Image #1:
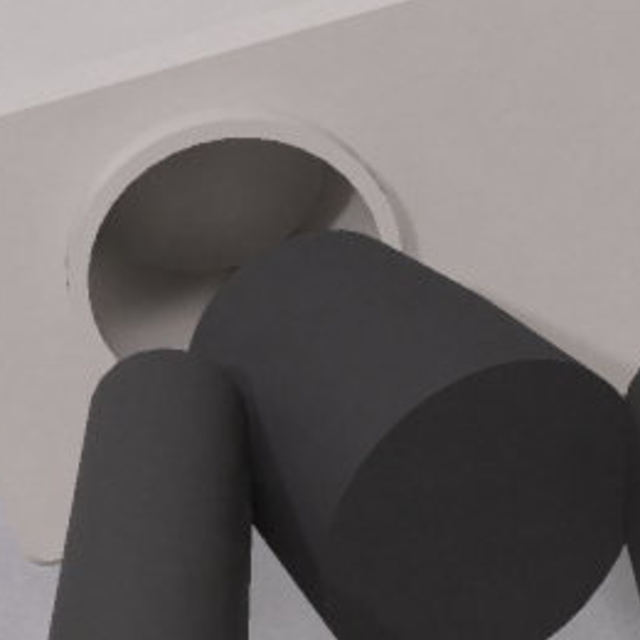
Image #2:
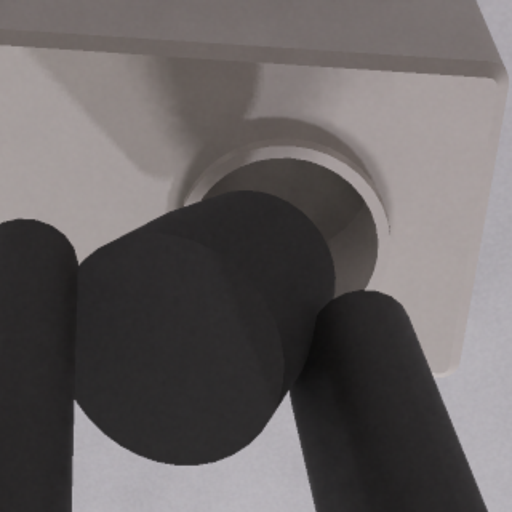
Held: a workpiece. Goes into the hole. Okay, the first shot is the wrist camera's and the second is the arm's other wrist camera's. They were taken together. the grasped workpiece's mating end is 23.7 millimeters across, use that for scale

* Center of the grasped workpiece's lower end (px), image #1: (307, 354)
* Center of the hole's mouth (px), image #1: (237, 278)
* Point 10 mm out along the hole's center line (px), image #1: (254, 335)
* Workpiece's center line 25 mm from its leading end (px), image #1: (476, 517)
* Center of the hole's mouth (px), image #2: (281, 248)
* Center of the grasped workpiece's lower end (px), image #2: (251, 275)
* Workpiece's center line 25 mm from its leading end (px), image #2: (170, 348)
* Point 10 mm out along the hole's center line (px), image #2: (279, 281)
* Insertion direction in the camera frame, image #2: [0.12, -0.49, 0.87]
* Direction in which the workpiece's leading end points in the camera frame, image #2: [0.40, -0.36, 0.84]
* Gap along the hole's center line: 12.3 mm
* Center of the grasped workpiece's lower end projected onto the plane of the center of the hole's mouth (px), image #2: (255, 234)
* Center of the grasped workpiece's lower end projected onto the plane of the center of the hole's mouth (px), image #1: (283, 284)

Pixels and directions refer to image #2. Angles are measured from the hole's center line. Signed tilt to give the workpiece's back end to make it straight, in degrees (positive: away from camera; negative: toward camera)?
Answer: +5°

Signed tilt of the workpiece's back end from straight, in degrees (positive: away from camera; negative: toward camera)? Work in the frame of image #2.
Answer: -5°

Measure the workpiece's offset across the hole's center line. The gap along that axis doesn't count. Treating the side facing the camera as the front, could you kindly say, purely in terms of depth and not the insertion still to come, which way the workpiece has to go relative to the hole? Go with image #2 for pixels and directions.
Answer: Toward the back

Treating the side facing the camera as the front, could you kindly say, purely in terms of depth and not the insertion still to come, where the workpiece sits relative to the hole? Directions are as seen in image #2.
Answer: In front of it

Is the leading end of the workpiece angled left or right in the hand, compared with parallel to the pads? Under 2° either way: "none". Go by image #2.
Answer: Right

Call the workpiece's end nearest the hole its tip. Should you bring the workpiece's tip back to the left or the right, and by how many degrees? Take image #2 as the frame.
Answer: The left, 17°

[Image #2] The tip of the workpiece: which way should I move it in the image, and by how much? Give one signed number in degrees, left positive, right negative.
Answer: 17°

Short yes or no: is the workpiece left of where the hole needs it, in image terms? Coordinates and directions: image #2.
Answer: Yes

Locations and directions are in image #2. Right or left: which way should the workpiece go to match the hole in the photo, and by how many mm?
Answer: Right, 3.4 mm
